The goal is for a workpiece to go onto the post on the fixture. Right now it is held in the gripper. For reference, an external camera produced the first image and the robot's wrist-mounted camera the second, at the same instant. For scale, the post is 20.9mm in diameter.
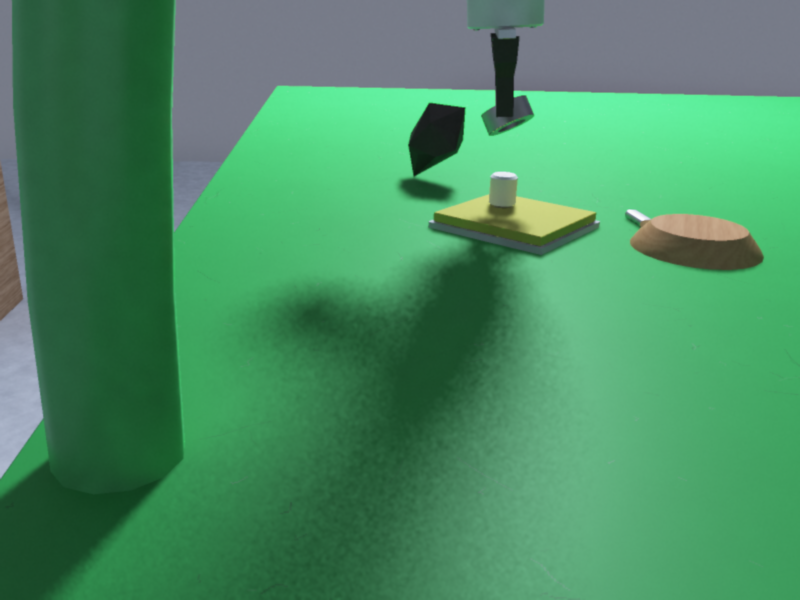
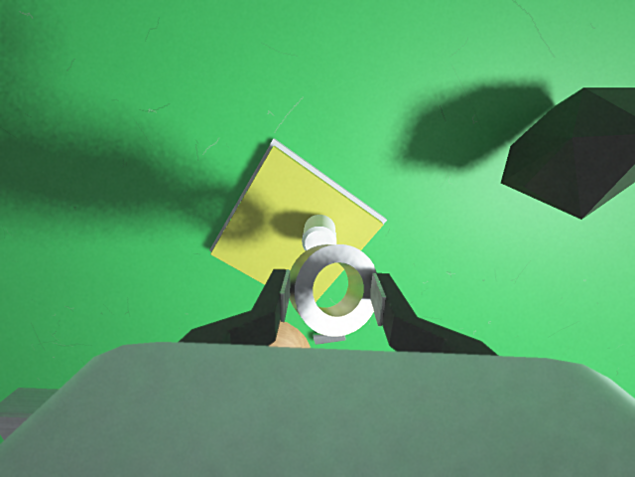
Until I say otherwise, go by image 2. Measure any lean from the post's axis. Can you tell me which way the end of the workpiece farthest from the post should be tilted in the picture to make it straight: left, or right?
Left

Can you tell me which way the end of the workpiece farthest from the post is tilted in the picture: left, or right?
Right

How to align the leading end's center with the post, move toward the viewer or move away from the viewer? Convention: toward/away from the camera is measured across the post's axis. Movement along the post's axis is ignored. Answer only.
Toward

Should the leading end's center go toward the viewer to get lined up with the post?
Yes

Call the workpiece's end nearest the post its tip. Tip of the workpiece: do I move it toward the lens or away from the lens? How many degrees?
Toward the lens, 26°

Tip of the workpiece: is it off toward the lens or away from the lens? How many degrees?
Away from the lens, 26°
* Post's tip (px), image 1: (504, 174)
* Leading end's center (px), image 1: (511, 125)
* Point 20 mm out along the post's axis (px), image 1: (506, 148)
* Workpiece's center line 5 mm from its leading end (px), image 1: (509, 119)
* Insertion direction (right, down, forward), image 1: [-0.03, 0.93, 0.37]
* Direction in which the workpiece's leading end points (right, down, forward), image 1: [0.38, 0.93, 0.01]
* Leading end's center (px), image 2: (326, 283)
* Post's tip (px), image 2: (319, 243)
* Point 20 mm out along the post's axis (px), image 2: (318, 260)
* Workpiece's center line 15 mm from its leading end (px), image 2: (338, 289)
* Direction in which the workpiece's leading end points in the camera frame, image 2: [-0.29, 0.02, 0.96]
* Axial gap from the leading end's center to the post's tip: 36.2 mm
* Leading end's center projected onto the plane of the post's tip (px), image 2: (326, 248)
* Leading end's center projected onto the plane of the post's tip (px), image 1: (507, 173)

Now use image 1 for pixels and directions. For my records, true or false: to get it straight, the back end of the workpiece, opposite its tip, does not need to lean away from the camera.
True

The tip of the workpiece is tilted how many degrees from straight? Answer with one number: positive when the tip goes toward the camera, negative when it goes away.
+18°
